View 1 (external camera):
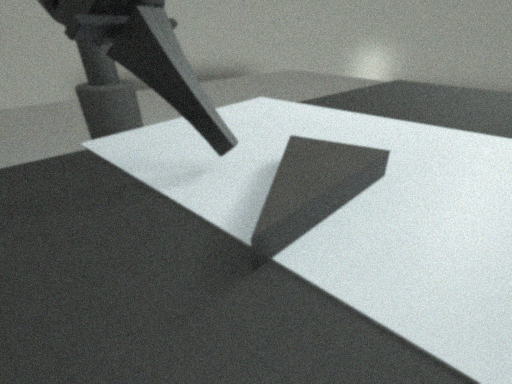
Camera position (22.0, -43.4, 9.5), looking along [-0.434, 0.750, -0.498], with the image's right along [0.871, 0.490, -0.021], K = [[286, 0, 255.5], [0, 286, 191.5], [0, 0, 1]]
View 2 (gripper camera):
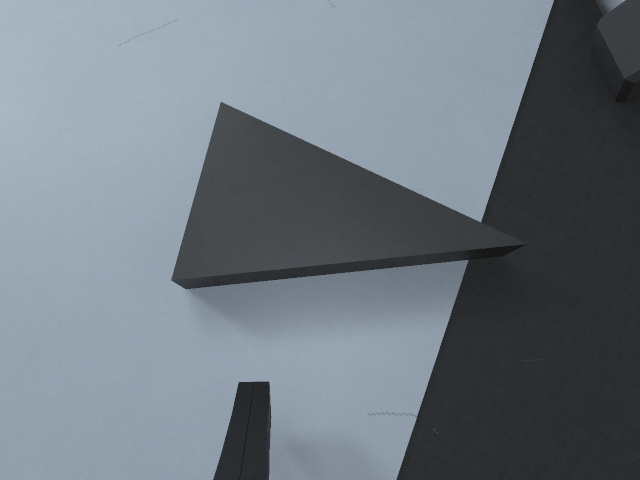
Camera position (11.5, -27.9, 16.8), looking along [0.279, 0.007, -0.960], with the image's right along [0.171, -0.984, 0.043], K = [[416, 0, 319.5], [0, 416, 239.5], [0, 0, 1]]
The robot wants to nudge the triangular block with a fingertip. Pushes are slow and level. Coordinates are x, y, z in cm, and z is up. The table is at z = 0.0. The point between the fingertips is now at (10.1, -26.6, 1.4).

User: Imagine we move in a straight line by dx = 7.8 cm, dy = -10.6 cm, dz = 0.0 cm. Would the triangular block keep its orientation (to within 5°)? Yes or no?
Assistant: Yes
